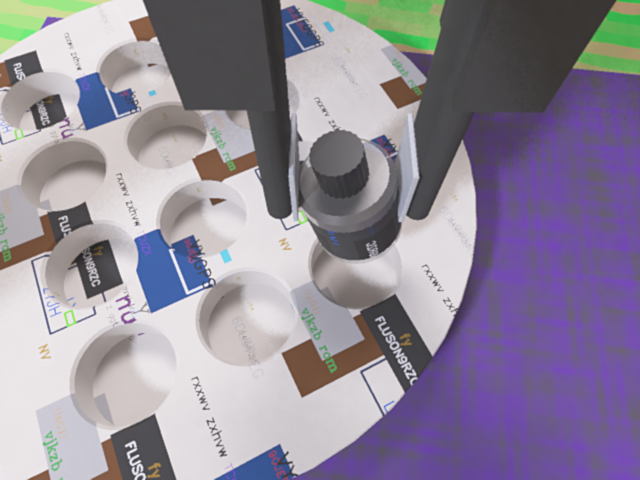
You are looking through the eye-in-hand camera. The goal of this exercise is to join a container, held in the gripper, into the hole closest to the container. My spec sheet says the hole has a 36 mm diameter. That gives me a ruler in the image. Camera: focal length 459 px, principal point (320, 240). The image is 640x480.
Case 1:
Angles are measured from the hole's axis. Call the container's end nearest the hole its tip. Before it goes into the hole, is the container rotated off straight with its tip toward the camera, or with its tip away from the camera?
It's rotated with its tip away from the camera.
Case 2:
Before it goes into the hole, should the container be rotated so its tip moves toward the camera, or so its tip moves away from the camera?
It should be rotated so its tip moves toward the camera.
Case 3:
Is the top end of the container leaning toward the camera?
Yes
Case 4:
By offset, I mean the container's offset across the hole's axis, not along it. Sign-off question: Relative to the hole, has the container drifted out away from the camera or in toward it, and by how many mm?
Out away from the camera, 6.1 mm
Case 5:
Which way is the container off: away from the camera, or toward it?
away
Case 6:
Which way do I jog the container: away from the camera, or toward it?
toward
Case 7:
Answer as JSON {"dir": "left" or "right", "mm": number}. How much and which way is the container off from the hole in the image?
{"dir": "left", "mm": 1.4}
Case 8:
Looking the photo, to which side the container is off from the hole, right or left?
Left
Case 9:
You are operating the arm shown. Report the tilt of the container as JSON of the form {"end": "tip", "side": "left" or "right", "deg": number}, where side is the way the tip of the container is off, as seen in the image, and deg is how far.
{"end": "tip", "side": "right", "deg": 12}
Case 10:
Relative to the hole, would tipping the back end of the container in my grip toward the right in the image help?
Yes
